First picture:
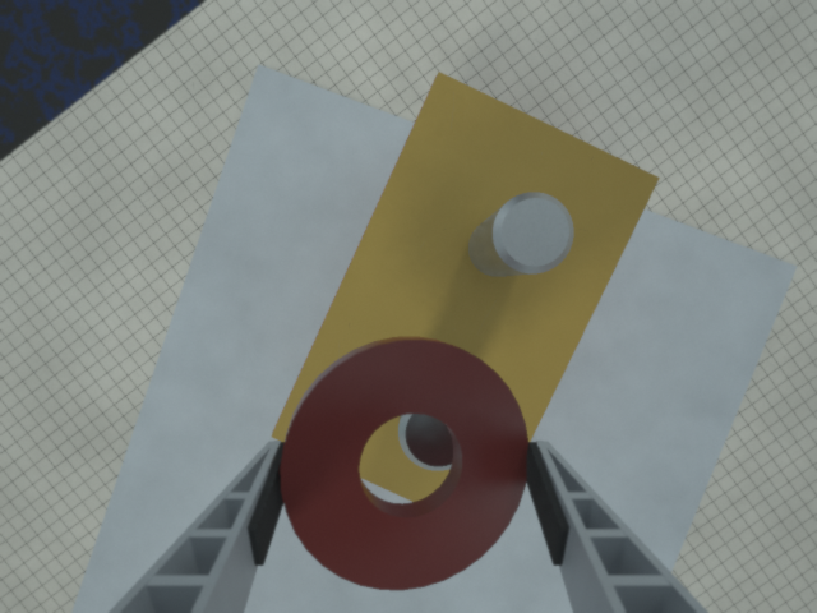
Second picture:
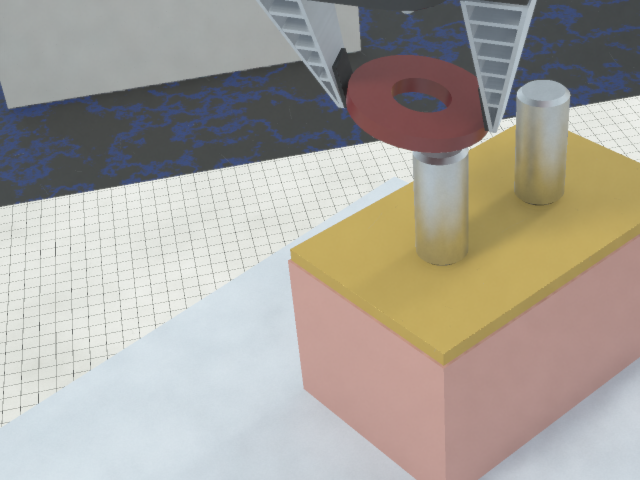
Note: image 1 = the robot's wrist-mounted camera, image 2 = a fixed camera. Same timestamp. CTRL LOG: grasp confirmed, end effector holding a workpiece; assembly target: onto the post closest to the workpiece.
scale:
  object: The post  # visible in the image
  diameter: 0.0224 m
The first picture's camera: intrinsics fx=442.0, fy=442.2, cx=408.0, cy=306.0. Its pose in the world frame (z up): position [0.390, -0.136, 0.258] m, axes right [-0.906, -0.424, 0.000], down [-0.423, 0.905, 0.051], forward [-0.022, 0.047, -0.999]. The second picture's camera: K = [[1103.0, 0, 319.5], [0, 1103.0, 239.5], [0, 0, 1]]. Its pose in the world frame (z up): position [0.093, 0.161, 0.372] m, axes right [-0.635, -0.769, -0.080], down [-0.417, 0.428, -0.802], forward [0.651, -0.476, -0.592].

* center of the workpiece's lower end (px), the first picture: (406, 454)
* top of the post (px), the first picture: (438, 434)
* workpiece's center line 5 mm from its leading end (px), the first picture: (410, 462)
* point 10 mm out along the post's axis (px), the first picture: (441, 447)
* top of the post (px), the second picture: (440, 145)
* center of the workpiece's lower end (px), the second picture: (418, 109)
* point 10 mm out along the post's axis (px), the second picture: (439, 124)
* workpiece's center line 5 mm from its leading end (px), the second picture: (420, 98)
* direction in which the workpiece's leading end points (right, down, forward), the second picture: [-0.11, 0.75, 0.65]
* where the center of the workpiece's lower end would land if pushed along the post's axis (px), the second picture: (419, 142)
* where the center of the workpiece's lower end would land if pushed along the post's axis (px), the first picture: (406, 433)
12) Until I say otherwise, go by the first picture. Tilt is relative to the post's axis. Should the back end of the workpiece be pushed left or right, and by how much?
Left, 12°
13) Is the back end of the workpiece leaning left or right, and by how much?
Right, 12°
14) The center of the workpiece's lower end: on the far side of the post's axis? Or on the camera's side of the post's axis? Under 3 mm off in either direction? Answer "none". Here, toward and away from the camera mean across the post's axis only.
none
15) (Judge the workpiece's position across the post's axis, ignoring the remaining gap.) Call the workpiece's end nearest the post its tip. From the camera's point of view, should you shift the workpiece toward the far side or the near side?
The far side
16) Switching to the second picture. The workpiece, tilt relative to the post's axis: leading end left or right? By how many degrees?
left, 11°
